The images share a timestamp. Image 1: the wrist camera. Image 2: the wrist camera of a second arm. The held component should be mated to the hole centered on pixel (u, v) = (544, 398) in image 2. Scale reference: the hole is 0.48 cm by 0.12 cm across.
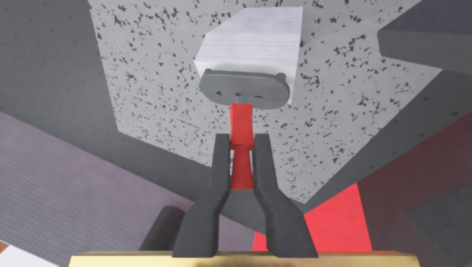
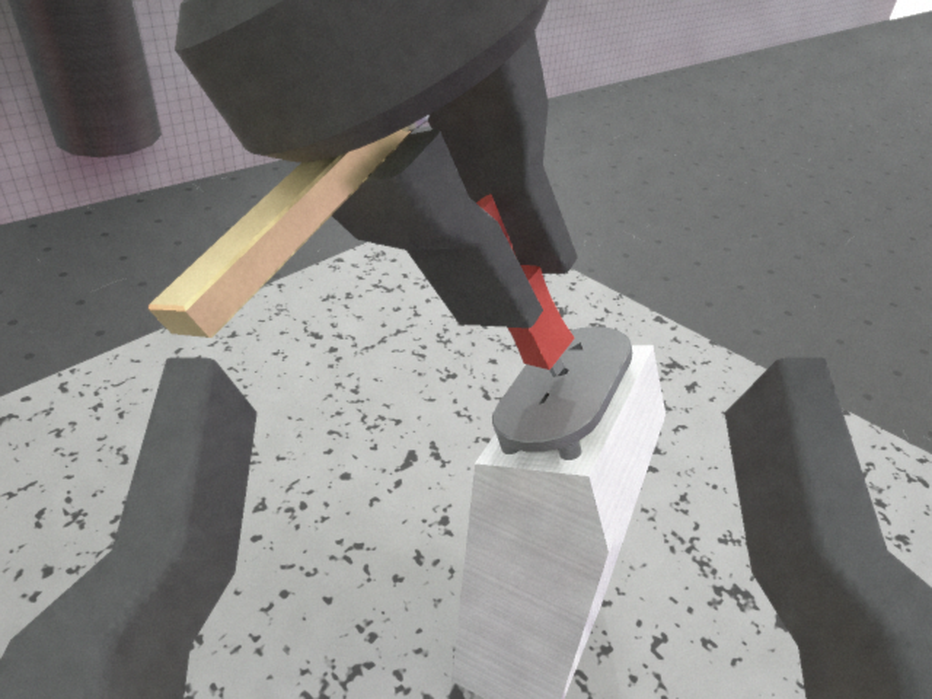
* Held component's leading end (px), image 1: [240, 96]
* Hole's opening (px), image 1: [258, 96]
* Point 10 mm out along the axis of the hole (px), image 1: [255, 112]
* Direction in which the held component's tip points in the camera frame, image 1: [0.00, -0.91, 0.42]
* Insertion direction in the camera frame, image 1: [0.23, -0.87, 0.44]
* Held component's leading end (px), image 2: [559, 371]
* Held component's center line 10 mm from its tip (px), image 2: [544, 342]
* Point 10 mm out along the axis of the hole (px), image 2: [534, 363]
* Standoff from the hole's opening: 1.4 mm
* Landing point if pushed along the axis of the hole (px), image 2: [560, 375]
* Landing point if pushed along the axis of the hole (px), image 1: [241, 94]

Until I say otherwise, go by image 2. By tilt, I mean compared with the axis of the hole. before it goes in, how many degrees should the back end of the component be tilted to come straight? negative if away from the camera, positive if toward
-9°

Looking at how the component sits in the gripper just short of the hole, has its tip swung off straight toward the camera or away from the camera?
Its tip has swung 9° away from the camera.

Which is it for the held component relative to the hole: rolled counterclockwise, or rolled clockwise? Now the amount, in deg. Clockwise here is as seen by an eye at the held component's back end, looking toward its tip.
Unclear from this view: probably between 34° clockwise and 2° clockwise. I'd look again from closer, or from another side.

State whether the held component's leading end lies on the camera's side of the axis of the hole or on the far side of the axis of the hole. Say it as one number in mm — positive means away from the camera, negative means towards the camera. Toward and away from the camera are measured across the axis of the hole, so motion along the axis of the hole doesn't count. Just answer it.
8.0

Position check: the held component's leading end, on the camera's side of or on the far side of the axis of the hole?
Far side

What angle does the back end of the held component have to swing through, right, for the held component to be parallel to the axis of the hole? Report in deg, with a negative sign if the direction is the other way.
10

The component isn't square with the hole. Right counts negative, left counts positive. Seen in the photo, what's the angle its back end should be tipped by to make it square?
-10°

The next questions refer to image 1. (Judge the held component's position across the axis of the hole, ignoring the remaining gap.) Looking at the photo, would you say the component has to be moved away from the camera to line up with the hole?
No

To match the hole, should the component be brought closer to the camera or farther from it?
Closer
